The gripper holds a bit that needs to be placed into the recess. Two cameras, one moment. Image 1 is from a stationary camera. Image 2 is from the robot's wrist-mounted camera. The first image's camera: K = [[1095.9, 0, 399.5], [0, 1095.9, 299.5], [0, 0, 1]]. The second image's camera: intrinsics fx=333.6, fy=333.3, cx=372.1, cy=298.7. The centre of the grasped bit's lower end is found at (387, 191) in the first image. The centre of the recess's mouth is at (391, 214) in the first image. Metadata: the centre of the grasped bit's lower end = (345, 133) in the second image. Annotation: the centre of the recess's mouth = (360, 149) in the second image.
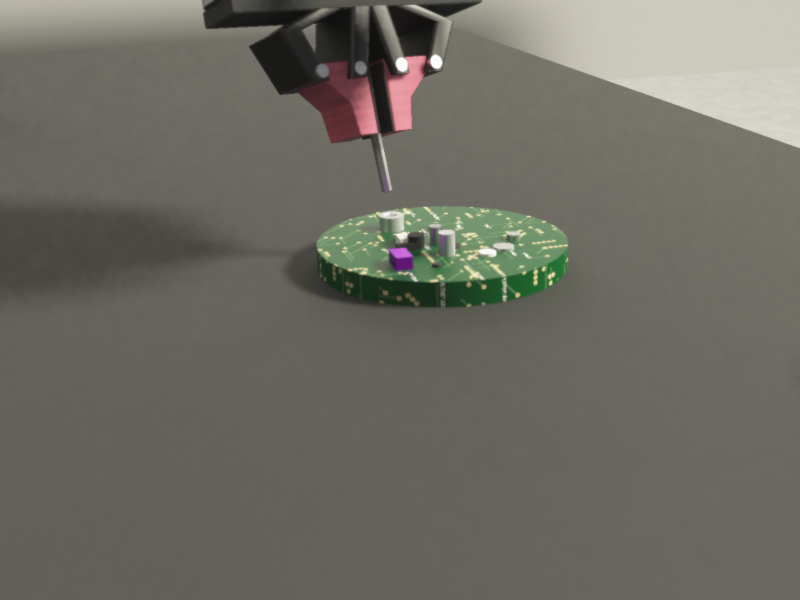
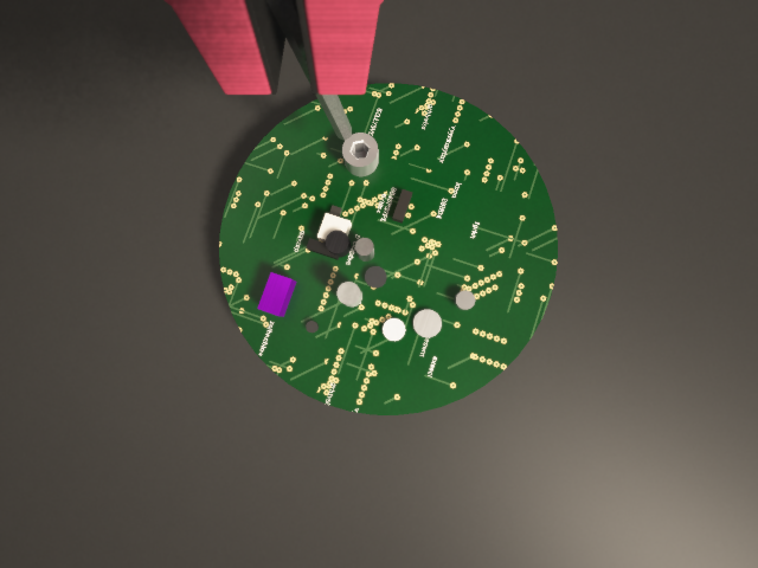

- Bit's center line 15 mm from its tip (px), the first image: (378, 152)
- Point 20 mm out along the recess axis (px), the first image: (389, 161)
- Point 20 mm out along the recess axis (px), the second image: (352, 95)
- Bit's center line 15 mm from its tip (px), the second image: (321, 83)
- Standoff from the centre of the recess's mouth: 10 mm
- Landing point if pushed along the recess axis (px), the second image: (349, 156)
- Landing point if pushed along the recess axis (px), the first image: (387, 217)
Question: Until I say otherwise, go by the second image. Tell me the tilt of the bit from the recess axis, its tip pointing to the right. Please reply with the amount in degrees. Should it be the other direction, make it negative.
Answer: 9.4
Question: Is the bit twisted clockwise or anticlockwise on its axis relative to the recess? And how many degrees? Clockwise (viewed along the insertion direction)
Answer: 19.1° anticlockwise
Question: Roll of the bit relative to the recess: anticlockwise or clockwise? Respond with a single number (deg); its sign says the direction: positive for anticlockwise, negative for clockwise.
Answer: 19.1
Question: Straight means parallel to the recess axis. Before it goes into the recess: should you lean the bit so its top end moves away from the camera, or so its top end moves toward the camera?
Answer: toward
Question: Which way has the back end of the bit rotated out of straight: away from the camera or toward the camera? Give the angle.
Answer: Away from the camera, 4.4°
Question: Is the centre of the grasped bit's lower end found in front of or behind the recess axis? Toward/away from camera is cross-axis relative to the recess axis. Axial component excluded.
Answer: In front
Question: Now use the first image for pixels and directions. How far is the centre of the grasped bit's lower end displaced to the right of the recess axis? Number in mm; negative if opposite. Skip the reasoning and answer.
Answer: -1
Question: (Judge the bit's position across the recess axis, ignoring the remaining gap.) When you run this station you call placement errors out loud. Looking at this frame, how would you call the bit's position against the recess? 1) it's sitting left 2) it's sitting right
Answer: 1
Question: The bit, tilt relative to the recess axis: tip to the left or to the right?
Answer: Right
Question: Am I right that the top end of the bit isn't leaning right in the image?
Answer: Yes
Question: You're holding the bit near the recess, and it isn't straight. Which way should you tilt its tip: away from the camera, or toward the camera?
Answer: toward
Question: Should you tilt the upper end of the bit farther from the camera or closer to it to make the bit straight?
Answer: farther
